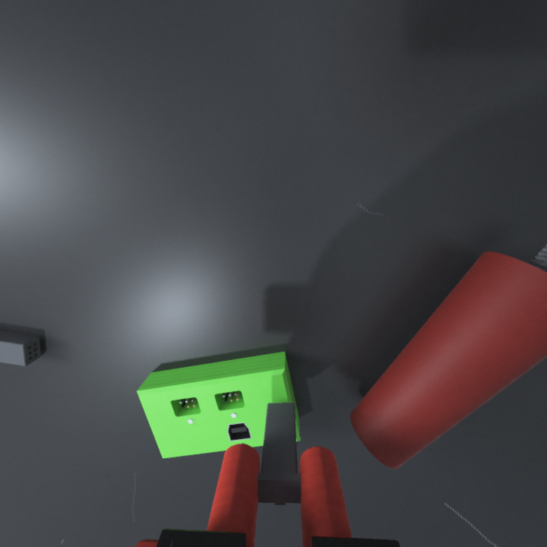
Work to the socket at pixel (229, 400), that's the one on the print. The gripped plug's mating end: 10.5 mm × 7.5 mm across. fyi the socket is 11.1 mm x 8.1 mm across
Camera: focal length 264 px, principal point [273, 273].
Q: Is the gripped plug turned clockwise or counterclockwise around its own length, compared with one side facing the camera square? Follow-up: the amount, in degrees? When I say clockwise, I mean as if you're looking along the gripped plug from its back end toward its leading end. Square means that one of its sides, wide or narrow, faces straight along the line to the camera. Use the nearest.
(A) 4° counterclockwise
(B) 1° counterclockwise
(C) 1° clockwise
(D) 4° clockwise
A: A
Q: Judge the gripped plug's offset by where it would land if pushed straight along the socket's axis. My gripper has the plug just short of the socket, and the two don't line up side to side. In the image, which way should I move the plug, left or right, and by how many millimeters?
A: Left, 20.4 mm
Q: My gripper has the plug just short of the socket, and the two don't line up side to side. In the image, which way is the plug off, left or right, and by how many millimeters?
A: Right, 20.4 mm
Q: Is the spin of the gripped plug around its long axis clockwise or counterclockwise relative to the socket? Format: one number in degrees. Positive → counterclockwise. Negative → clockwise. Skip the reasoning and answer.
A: -8
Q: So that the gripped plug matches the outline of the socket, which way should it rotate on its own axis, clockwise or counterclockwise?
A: Counterclockwise
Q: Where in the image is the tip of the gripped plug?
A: [281, 410]
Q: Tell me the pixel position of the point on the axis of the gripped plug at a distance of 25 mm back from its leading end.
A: [279, 474]
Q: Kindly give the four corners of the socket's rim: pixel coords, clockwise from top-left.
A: [213, 394], [241, 390], [245, 407], [218, 411]
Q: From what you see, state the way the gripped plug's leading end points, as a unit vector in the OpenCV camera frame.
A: [0.05, -0.24, 0.97]
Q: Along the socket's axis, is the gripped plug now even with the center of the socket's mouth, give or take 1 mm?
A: No
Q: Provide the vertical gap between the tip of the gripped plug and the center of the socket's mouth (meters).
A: 0.0028 m
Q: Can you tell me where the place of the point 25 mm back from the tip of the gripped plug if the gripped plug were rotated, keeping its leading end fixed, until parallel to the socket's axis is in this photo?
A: [280, 475]
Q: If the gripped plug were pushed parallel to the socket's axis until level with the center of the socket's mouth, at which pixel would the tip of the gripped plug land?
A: [281, 405]
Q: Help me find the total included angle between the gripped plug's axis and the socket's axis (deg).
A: 2°
